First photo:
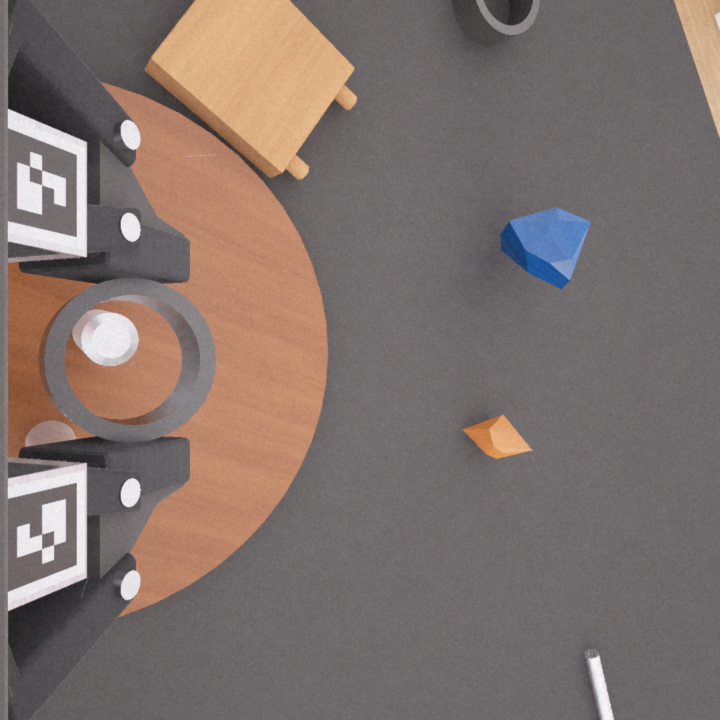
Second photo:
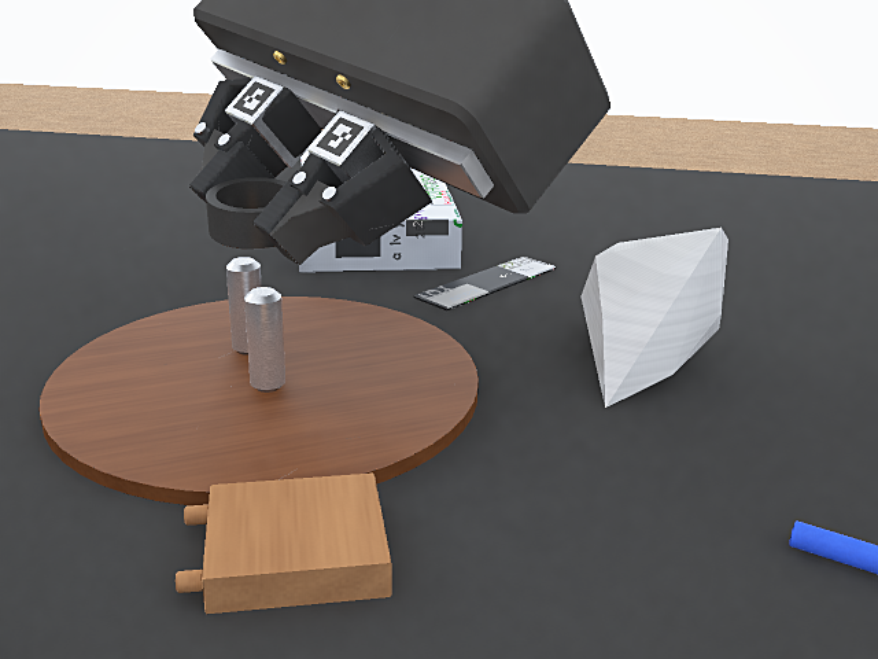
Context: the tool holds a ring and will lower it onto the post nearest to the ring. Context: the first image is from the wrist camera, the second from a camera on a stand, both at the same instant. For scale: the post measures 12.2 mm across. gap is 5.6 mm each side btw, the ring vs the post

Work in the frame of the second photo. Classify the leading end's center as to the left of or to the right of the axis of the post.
left
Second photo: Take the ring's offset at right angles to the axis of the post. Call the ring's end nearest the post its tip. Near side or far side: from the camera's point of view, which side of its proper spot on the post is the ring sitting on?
Far side
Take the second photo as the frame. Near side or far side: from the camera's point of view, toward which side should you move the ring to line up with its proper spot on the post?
Near side
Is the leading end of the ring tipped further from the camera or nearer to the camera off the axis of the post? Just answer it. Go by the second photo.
further
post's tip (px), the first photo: (111, 340)
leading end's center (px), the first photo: (122, 359)
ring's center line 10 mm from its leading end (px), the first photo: (133, 360)
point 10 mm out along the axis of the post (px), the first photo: (117, 343)
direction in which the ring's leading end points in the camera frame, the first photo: [-0.52, 0.00, 0.86]
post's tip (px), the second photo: (262, 291)
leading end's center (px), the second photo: (255, 230)
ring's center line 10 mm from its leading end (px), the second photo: (253, 201)
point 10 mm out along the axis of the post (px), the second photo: (260, 263)
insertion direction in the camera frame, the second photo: [-0.02, 0.92, 0.40]
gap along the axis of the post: 20.6 mm
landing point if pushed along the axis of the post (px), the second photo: (259, 289)
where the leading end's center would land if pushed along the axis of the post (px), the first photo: (110, 351)
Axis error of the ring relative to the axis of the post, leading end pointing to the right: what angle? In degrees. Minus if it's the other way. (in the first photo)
-4
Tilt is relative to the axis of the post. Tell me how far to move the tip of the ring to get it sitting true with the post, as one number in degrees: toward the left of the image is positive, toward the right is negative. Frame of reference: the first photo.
-4°
